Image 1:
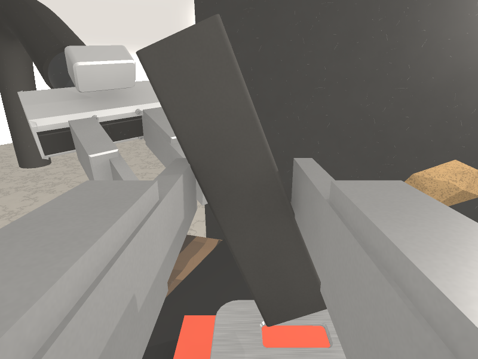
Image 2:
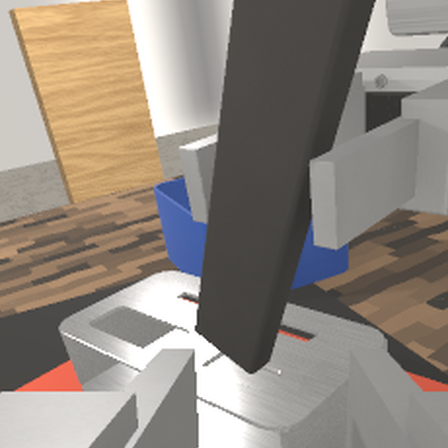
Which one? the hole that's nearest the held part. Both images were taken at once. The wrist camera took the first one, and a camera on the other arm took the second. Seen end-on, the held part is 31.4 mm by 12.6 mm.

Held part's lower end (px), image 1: (295, 307)
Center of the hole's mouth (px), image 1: (295, 333)
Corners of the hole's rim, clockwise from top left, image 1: (261, 322), (324, 322), (331, 346), (263, 346)
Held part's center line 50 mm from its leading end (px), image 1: (258, 222)
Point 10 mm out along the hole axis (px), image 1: (296, 318)
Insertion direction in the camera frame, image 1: [0.00, 0.95, 0.33]
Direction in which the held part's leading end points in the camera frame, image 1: [0.37, 0.88, 0.29]
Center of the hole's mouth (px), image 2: (241, 369)
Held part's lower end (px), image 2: (232, 344)
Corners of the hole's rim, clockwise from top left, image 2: (202, 365), (223, 350), (281, 372), (260, 390)
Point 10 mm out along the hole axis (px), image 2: (237, 348)
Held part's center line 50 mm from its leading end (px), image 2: (253, 239)
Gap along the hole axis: 13.5 mm
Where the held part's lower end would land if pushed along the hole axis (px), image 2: (236, 372)
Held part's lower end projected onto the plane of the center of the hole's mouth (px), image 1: (293, 329)

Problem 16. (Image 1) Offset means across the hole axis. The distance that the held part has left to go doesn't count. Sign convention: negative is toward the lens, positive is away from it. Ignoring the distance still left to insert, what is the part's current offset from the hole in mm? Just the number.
2.7

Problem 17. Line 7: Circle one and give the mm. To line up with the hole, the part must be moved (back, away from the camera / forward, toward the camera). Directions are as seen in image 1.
Forward, toward the camera, 2.7 mm

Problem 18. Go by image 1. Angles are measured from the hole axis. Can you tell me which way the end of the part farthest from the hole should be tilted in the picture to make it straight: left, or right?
Right

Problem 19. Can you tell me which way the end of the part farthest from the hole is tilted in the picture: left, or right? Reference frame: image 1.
Left
